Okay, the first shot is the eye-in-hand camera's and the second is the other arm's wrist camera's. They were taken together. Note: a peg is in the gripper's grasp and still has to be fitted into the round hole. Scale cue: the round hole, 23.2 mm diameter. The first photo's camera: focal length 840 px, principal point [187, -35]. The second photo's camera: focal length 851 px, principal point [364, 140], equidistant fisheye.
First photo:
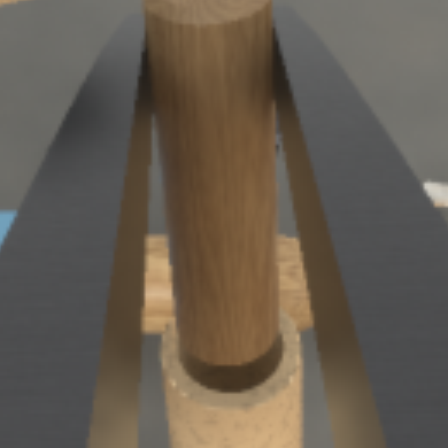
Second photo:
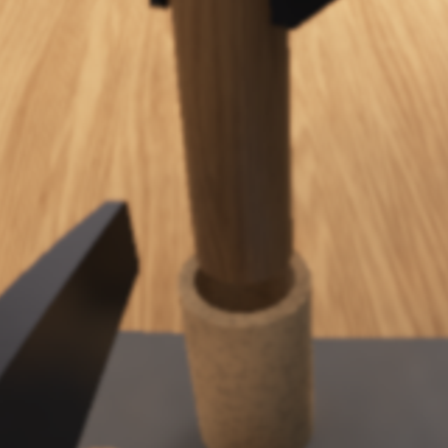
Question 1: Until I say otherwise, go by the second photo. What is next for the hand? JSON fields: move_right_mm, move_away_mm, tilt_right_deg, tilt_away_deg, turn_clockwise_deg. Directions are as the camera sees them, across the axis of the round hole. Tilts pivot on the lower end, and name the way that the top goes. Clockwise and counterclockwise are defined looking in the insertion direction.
{"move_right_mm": -0.4, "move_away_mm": -0.2, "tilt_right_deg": 0, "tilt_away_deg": 0, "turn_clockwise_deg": 0}

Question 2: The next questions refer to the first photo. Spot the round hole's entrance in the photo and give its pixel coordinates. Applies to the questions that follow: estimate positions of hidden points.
[230, 344]

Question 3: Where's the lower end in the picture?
[227, 326]

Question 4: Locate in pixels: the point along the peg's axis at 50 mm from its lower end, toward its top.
[216, 142]

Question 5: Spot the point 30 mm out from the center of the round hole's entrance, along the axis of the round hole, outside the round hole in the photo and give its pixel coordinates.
[224, 243]

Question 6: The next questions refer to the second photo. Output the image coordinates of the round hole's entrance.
[244, 277]

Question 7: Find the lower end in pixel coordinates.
[244, 256]

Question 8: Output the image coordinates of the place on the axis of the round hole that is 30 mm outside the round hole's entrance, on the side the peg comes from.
[236, 169]

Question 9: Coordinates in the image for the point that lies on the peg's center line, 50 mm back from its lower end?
[232, 54]

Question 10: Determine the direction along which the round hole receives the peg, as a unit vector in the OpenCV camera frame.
[-0.03, 0.84, 0.55]

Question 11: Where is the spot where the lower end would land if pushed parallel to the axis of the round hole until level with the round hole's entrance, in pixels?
[246, 277]

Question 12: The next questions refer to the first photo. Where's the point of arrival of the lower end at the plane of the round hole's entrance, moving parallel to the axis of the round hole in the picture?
[229, 346]
